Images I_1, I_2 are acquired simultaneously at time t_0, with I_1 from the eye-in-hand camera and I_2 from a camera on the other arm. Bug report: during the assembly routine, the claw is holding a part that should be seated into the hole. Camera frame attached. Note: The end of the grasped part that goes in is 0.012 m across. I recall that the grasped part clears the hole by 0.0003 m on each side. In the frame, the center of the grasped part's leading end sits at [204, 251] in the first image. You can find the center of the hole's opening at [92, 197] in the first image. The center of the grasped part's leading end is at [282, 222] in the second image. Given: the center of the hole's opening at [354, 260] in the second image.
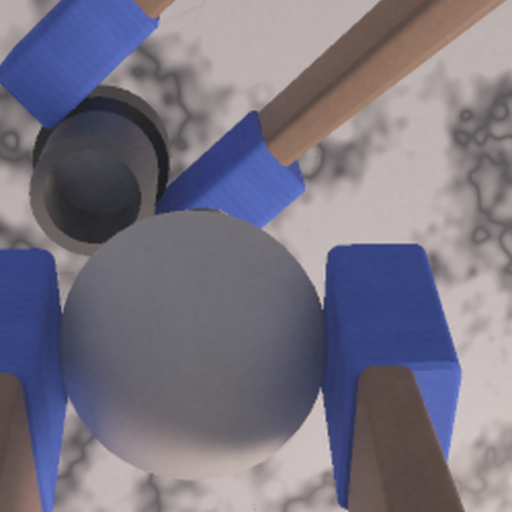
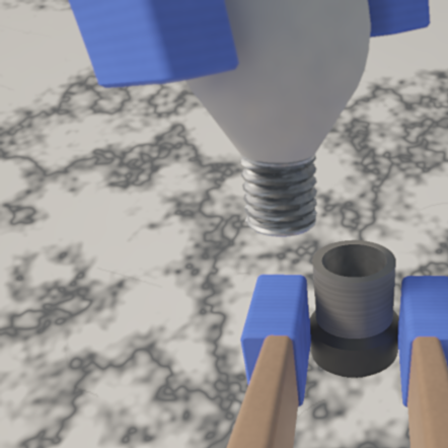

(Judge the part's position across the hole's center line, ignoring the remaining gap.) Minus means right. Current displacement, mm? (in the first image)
-14.8 mm
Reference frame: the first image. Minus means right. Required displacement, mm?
14.8 mm
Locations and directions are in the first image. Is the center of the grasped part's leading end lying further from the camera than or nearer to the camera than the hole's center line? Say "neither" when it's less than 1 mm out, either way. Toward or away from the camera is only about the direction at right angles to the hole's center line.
neither
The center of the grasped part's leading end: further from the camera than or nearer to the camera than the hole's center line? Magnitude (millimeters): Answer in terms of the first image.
Further, 0.7 mm
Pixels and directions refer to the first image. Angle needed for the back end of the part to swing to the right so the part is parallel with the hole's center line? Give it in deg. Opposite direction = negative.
+2
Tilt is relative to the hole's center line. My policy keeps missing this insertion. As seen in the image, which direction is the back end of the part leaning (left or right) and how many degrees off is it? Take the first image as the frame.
Left, 2 degrees
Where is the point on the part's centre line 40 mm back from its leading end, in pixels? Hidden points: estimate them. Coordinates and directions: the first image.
[187, 403]
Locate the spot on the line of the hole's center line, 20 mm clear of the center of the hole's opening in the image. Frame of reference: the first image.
[77, 251]
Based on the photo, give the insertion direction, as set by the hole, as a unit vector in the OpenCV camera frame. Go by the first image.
[-0.06, -0.48, 0.88]
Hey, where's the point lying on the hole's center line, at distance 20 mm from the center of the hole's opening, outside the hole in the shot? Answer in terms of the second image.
[354, 156]
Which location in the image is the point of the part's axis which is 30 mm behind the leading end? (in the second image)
[270, 10]
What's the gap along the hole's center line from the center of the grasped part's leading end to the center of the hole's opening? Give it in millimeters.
12.1 mm
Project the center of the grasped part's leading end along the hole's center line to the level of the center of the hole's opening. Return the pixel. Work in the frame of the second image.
[288, 283]
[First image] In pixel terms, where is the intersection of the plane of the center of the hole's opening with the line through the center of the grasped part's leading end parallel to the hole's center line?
[203, 219]
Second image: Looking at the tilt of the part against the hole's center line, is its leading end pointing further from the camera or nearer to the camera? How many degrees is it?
Nearer, 1°
